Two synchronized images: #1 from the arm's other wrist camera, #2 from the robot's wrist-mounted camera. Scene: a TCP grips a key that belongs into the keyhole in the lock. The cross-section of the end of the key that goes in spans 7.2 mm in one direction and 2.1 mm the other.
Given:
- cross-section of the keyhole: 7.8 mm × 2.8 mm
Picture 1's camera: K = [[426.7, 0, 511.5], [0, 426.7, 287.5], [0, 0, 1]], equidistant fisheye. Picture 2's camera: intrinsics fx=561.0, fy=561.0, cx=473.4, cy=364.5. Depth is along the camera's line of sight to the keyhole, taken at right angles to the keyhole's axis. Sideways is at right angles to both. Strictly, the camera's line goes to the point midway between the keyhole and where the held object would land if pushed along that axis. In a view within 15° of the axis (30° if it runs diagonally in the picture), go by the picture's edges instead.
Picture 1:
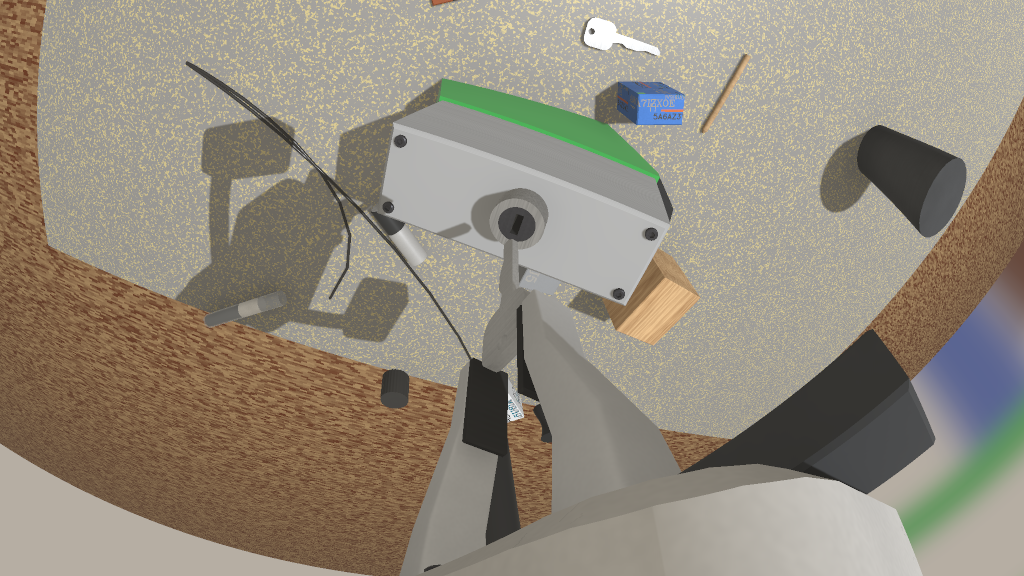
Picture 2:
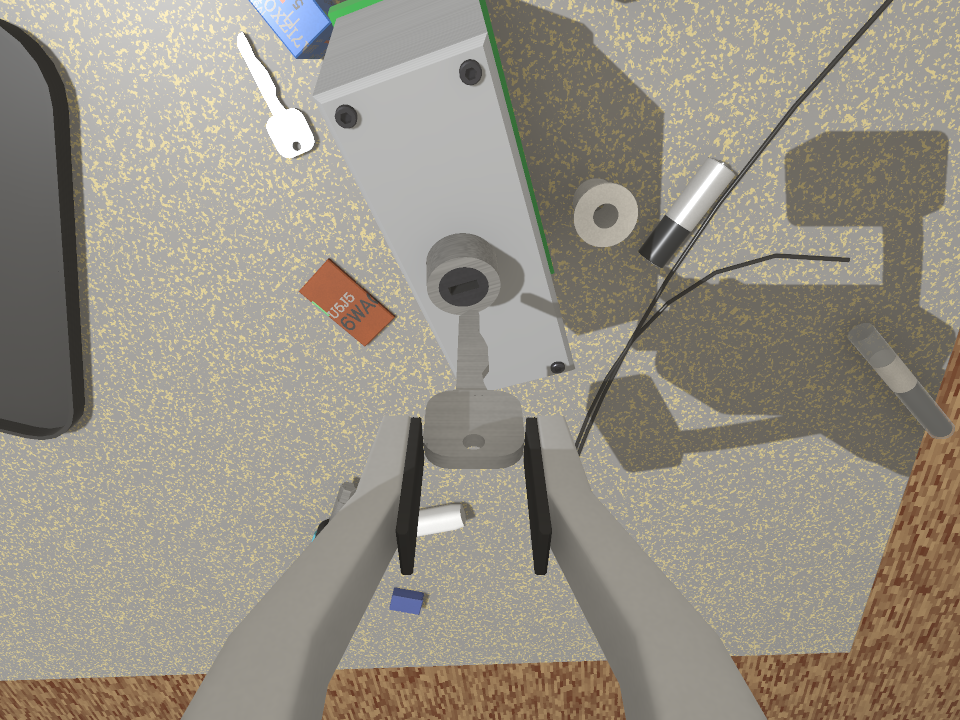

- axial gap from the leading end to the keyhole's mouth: 11 mm
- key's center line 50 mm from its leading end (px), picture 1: [507, 353]
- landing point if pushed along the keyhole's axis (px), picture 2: [470, 285]
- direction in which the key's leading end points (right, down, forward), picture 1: [0.00, -0.59, 0.81]
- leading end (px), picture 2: [473, 313]
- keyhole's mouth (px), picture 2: [463, 287]
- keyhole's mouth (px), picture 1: [516, 224]

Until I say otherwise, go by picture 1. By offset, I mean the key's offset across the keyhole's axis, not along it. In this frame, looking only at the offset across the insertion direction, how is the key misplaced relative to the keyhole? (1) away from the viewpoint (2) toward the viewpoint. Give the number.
1

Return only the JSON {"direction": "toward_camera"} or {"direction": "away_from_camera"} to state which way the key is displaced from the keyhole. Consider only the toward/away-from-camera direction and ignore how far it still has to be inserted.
{"direction": "away_from_camera"}

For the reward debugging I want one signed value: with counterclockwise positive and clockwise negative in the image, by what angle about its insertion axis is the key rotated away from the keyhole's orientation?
-18°
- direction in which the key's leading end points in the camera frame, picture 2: [0.00, -0.59, 0.81]
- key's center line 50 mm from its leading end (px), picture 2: [473, 459]
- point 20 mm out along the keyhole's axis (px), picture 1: [504, 251]
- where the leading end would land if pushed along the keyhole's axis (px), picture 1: [515, 229]
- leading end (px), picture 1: [508, 243]
